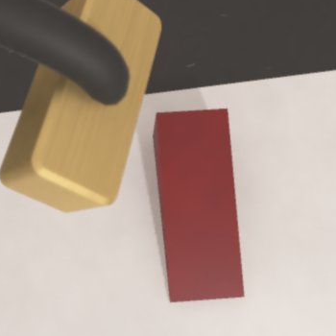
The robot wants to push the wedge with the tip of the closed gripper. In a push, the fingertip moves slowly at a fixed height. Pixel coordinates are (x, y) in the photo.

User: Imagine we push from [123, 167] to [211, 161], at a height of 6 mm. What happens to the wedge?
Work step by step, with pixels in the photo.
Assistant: In the photo, it goes mostly right.
The center of mass is at [194, 183].
The push's line passes above the center of mass.
Pushing right, above the center of mass, turns it clockwise.
Answer: It slides, and turns clockwise by about 35° (seen from above).
